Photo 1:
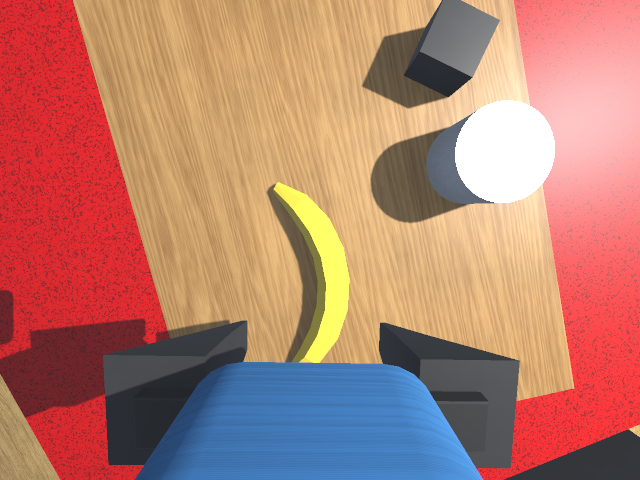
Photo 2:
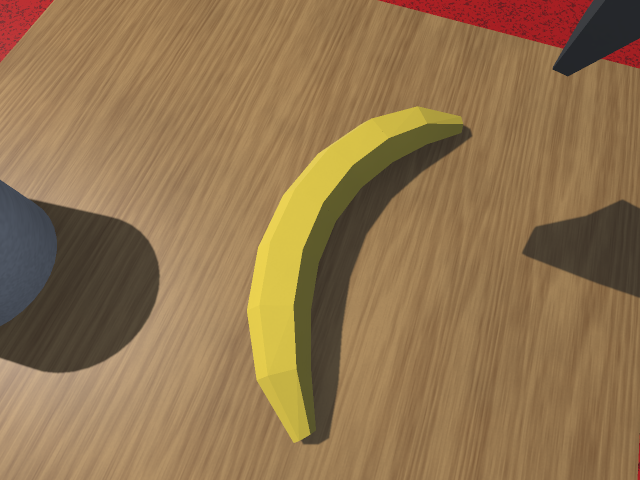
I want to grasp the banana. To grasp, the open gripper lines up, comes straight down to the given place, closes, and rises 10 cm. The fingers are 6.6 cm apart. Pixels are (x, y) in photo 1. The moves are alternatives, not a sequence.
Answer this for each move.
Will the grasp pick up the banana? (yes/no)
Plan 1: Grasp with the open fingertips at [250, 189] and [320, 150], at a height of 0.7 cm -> no
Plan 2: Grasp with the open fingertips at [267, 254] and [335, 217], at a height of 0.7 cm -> yes
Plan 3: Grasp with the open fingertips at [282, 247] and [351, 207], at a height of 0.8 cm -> yes
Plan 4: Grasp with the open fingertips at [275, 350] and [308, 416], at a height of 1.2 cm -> no
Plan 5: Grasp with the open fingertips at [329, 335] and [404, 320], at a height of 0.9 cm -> no
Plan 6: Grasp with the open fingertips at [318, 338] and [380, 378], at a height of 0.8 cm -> no
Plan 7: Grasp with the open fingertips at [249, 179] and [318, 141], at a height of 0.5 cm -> no
